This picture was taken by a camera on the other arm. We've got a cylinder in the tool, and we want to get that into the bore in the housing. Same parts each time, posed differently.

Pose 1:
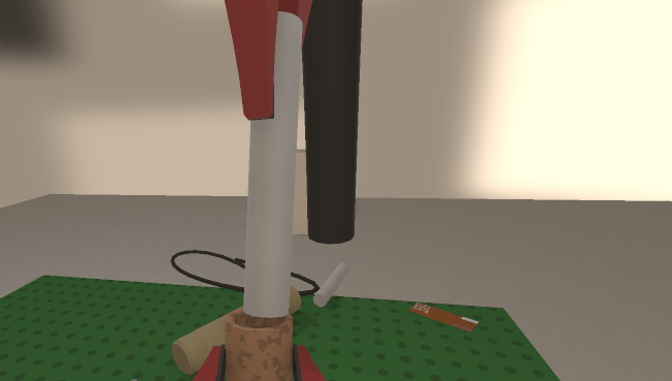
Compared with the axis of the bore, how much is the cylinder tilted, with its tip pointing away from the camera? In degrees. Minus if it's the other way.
-3.4
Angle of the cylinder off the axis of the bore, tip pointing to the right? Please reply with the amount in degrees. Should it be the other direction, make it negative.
-2.5
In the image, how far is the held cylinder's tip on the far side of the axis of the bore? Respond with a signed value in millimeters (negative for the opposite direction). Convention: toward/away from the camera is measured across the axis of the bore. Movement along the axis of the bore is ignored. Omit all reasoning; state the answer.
0.1
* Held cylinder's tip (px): (266, 310)

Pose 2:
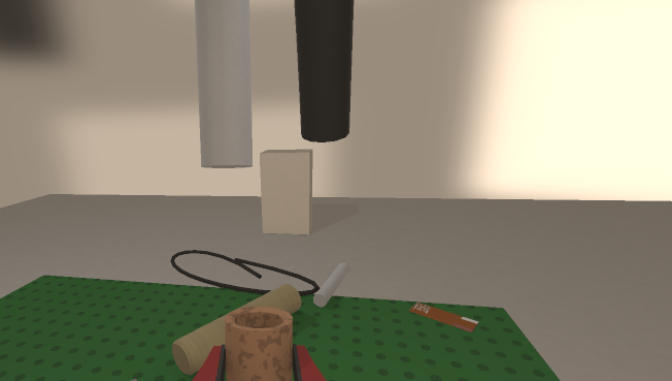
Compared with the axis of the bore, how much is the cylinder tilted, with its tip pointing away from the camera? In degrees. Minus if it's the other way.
0.1
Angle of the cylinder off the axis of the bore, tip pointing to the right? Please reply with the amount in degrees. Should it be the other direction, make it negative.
0.9
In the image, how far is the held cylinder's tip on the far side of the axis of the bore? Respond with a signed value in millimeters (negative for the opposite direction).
-6.6
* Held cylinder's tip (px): (227, 166)

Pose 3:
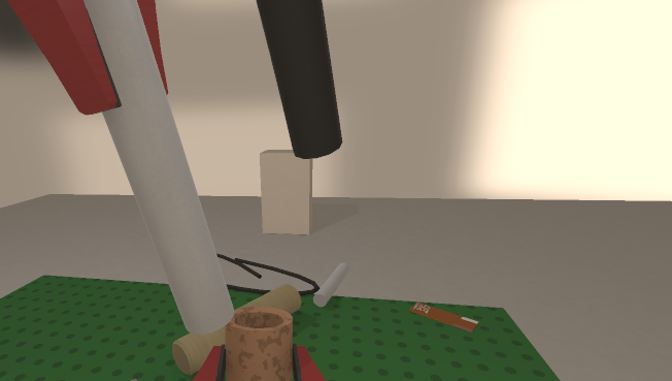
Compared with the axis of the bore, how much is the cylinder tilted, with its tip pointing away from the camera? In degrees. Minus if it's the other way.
14.4
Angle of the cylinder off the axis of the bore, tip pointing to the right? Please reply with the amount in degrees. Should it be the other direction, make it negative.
14.2
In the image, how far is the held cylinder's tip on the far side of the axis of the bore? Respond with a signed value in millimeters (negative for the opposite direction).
-10.5
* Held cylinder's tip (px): (209, 317)

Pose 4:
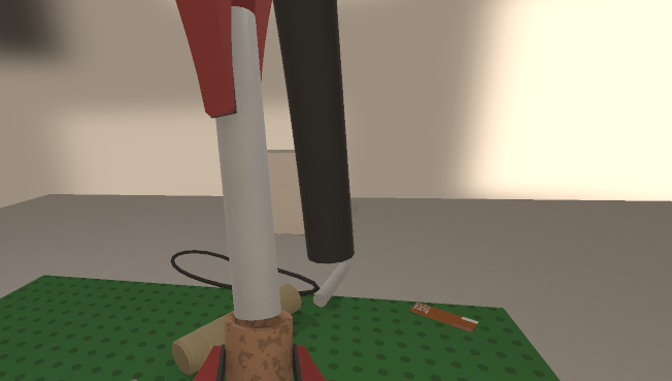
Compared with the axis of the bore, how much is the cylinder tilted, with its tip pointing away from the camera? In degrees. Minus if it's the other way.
-4.0
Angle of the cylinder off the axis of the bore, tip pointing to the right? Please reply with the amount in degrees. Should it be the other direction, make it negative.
5.1
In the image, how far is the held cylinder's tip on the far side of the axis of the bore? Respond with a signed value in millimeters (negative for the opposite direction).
-3.2
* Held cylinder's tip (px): (257, 313)

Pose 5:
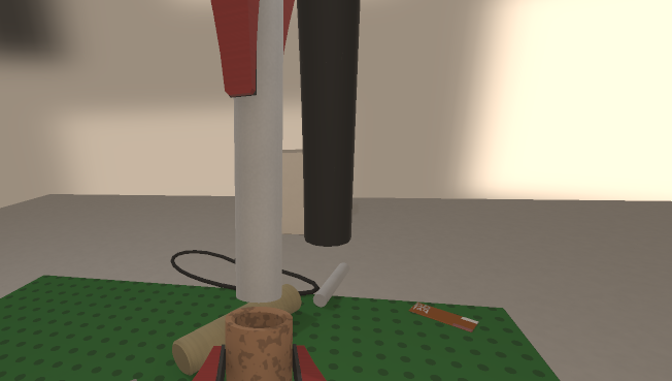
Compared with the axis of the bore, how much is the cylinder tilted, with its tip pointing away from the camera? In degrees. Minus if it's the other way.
0.0
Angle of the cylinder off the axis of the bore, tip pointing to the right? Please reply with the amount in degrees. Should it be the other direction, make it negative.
0.0
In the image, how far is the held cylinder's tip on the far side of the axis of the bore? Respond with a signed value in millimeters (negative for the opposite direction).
0.0
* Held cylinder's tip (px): (258, 295)

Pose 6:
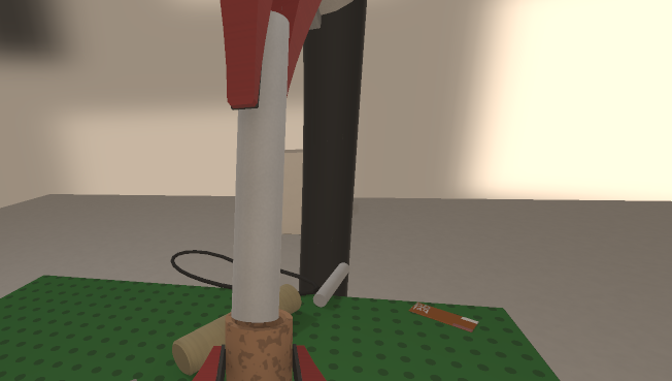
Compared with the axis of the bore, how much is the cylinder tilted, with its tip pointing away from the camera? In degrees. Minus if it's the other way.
-6.1
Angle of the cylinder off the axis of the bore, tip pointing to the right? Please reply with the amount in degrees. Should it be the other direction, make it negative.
-2.2
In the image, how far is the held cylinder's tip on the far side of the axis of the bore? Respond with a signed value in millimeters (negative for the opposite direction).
-4.8
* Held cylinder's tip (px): (255, 316)

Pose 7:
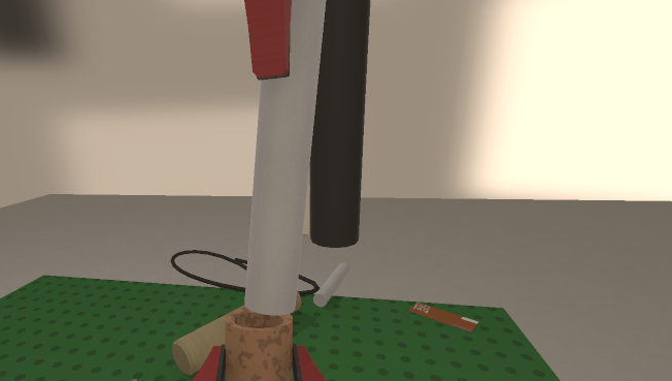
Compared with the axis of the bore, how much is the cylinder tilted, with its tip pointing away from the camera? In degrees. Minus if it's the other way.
2.1
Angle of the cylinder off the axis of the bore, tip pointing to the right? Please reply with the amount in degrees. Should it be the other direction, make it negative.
-4.6
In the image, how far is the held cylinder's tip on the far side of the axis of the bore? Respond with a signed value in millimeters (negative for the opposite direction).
-12.1
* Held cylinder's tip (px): (269, 305)

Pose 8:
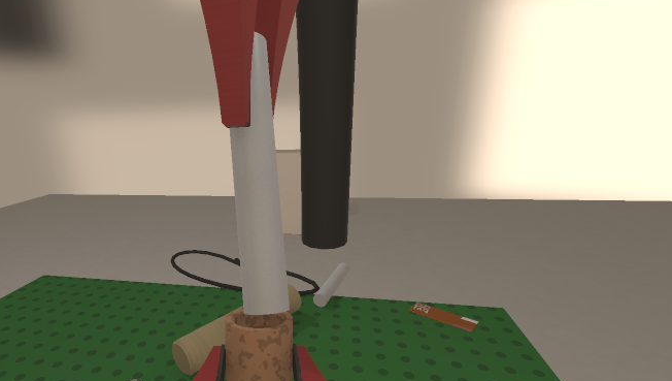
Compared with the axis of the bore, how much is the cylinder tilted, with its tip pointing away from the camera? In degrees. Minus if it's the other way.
-11.4
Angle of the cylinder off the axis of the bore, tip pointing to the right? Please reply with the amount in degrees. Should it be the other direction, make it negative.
4.7
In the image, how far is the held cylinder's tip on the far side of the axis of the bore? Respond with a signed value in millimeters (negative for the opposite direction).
-0.9
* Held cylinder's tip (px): (266, 310)
